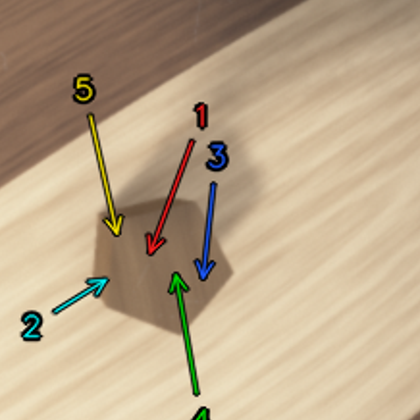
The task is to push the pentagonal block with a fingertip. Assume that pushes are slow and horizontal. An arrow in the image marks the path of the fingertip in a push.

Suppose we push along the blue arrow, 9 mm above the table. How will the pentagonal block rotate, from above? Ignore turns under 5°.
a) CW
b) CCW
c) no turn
a
